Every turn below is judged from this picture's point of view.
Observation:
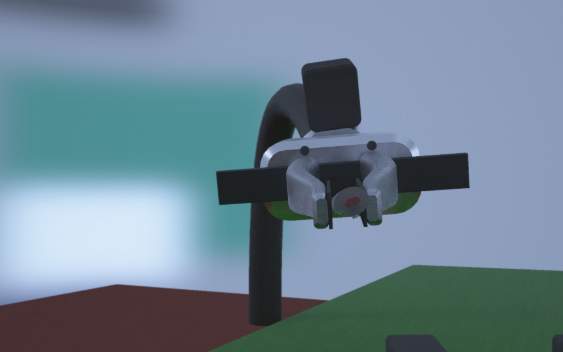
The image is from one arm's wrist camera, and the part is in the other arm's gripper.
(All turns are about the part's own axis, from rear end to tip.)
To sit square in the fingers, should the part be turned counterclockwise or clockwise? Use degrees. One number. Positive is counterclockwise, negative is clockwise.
-16
